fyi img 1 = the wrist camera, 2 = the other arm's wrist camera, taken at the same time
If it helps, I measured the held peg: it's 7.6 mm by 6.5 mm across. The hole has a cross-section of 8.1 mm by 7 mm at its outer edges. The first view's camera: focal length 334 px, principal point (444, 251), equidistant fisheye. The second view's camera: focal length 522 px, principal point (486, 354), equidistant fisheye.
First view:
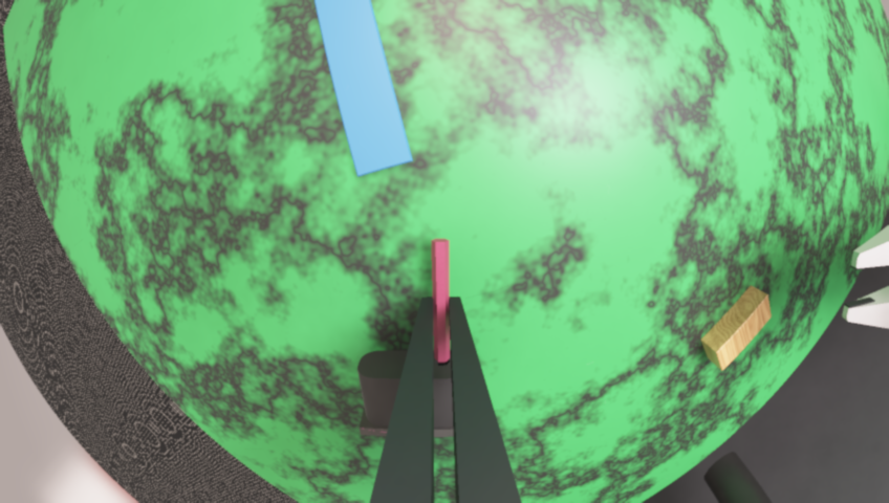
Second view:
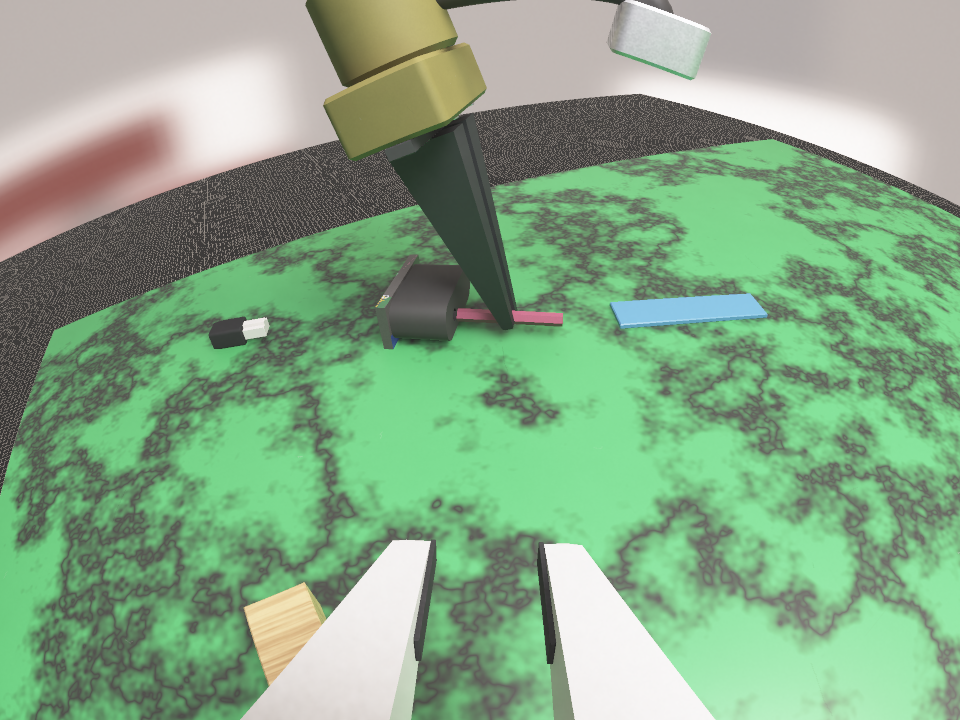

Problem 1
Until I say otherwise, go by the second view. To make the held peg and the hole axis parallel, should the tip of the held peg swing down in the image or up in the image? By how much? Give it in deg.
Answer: 0 degrees
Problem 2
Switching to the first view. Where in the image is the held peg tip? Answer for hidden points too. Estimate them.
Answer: (442, 358)
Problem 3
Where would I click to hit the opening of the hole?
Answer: (442, 361)
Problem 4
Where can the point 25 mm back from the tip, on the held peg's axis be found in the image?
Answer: (441, 313)
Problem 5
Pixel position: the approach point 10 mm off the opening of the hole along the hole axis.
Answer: (441, 344)
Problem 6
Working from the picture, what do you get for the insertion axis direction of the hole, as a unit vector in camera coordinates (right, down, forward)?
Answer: [0.01, 0.96, 0.29]
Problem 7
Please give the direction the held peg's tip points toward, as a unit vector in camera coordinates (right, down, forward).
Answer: [0.01, 0.96, 0.29]
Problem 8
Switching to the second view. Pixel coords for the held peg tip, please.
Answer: (458, 314)
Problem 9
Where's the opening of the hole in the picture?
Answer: (454, 314)
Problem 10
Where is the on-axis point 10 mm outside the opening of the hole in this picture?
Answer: (471, 315)
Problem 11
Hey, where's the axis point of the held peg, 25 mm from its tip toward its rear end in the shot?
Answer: (501, 316)
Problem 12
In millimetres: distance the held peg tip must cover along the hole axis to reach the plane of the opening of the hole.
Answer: 2.0 mm
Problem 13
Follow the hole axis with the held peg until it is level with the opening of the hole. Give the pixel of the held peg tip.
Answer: (454, 314)
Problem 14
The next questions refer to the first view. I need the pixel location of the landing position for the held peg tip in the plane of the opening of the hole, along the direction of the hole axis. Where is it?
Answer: (442, 361)
